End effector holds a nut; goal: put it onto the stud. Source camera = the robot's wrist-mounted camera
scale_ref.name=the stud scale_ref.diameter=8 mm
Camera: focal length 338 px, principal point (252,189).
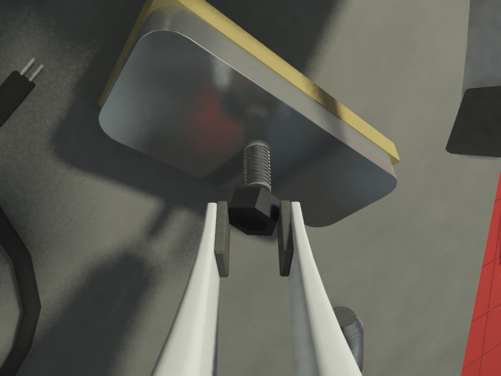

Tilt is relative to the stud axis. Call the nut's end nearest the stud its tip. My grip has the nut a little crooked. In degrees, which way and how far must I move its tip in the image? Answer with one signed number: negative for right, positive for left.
16°
